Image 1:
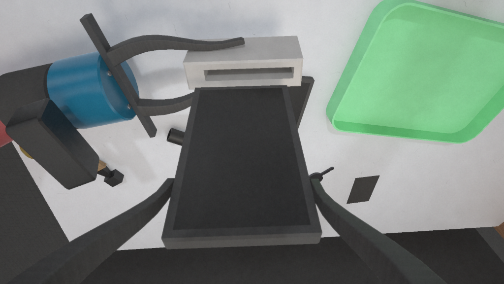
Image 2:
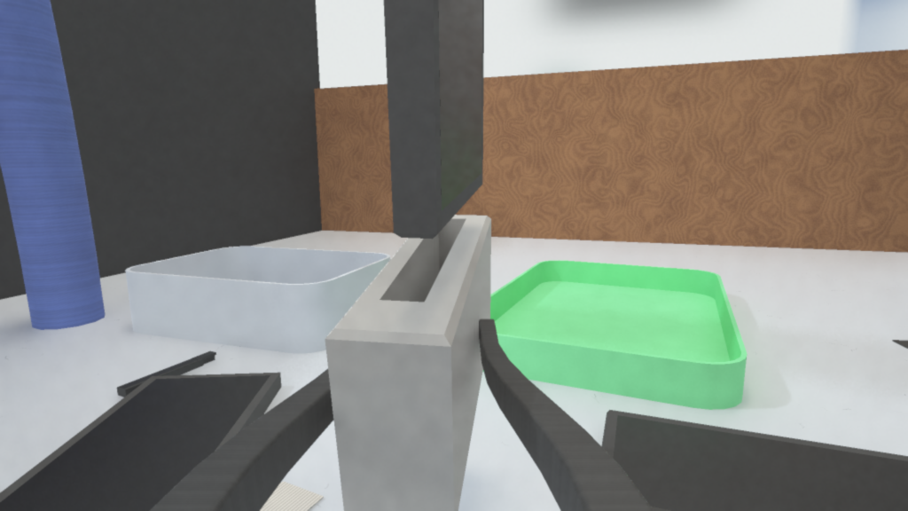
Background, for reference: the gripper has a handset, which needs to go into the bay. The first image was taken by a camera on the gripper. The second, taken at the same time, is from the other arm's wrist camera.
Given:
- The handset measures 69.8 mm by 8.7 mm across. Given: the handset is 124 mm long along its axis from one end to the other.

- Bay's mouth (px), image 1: (248, 74)
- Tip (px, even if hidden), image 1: (241, 90)
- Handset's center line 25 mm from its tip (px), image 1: (241, 109)
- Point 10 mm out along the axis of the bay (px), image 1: (248, 80)
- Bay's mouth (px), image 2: (432, 249)
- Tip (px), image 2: (449, 206)
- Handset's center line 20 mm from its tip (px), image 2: (448, 127)
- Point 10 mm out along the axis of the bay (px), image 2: (431, 215)
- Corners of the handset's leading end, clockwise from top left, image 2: (401, 237), (459, 187), (478, 188), (432, 238)
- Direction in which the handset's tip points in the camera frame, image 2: [0.01, 0.96, 0.28]
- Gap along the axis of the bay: 1.39 cm
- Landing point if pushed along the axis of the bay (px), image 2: (450, 257)
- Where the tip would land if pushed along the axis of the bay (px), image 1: (242, 81)
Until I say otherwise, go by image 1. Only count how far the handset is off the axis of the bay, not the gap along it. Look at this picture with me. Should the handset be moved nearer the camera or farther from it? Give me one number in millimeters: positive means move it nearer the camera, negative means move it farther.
+6.5 mm
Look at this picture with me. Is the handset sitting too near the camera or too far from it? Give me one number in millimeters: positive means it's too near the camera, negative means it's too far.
-6.5 mm
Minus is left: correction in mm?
5.1 mm
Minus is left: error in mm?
-5.1 mm
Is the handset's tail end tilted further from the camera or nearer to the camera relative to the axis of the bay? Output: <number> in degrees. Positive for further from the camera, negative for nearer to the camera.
-0.3
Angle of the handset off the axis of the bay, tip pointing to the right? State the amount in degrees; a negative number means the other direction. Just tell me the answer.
-2.6
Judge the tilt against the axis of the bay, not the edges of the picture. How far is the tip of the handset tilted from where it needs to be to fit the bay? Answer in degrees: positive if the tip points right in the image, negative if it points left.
-2.6°
